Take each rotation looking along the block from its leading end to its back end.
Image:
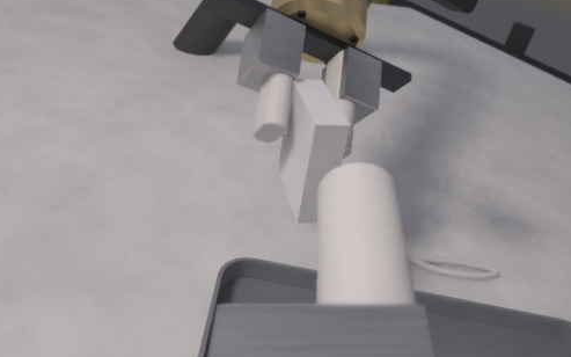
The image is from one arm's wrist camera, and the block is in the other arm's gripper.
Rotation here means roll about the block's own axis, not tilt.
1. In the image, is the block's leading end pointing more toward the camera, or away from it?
toward
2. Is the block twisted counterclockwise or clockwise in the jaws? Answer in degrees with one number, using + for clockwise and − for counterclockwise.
-19
